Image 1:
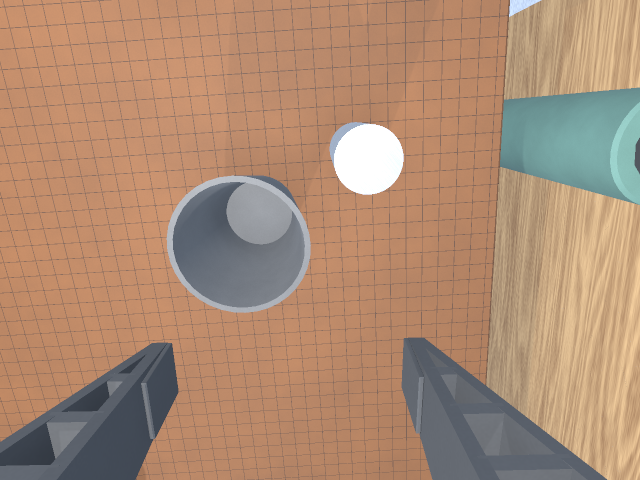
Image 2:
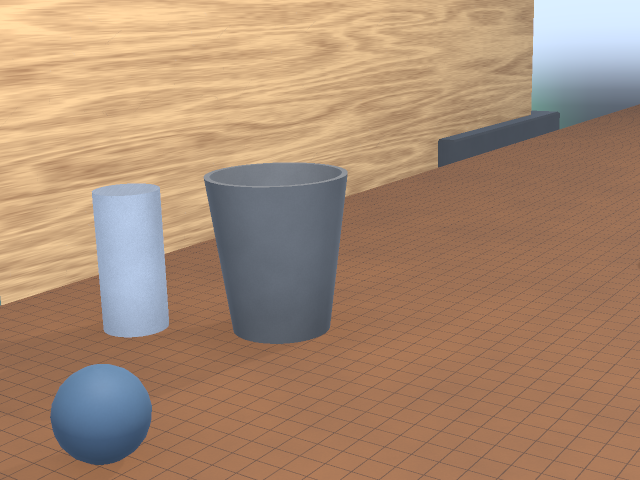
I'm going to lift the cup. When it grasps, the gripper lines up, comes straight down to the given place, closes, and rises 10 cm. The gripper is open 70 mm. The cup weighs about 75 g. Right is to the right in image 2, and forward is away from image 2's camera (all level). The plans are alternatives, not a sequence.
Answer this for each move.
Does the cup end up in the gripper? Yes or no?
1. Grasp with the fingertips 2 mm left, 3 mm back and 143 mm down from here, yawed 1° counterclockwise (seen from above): Yes
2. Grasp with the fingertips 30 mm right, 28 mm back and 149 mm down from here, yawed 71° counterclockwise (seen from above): No
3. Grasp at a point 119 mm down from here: No
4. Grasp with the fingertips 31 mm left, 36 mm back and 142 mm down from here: No
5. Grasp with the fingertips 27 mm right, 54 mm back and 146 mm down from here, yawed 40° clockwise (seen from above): Yes
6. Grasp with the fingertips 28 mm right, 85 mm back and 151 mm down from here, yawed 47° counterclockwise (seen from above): No
